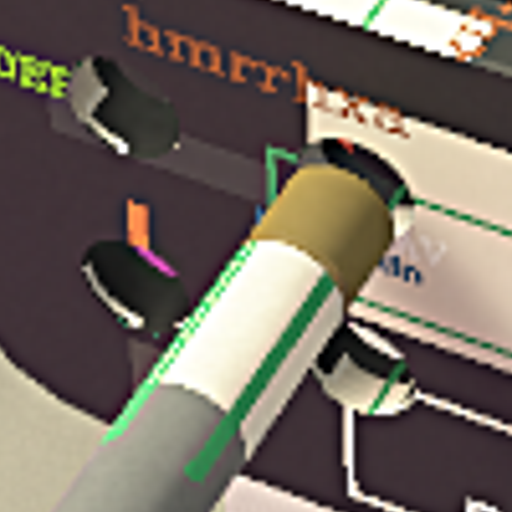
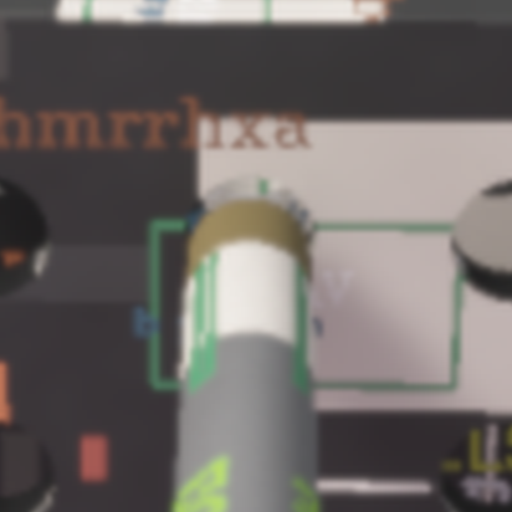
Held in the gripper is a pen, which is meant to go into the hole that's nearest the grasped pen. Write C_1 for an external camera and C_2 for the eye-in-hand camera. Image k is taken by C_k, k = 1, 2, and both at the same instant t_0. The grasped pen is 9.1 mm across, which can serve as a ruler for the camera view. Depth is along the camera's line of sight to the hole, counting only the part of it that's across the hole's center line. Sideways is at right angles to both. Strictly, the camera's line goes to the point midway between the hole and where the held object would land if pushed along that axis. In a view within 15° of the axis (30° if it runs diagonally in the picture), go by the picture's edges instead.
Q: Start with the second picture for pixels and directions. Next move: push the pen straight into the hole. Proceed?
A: Yes. It's lined up and straight, so slide it straight in.
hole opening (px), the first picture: (354, 189)
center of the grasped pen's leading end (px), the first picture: (347, 204)
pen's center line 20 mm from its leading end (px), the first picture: (220, 384)
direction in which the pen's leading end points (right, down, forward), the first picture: [0.44, -0.58, 0.68]
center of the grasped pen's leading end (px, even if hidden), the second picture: (250, 250)
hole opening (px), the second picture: (249, 239)
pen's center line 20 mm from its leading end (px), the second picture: (248, 362)
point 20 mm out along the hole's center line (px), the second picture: (248, 350)
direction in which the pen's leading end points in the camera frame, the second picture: [0.02, -0.50, 0.87]
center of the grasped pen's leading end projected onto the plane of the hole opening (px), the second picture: (250, 243)
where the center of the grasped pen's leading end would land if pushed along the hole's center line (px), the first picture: (355, 192)
